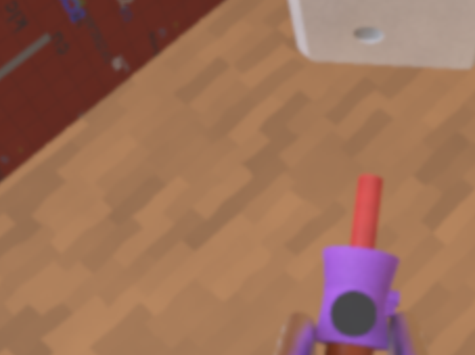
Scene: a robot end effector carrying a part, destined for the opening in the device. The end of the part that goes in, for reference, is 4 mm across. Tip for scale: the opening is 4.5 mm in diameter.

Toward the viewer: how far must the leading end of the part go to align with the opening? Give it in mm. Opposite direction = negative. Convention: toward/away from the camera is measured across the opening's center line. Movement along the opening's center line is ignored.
1.2

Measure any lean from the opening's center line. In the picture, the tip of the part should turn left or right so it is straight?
left

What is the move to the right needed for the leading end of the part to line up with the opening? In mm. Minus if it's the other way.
-1.7
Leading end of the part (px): (371, 178)
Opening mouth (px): (368, 34)
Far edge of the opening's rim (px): (368, 42)
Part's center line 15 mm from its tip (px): (359, 272)
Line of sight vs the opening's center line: 62°
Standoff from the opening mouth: 22.8 mm
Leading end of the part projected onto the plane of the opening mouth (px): (378, 39)
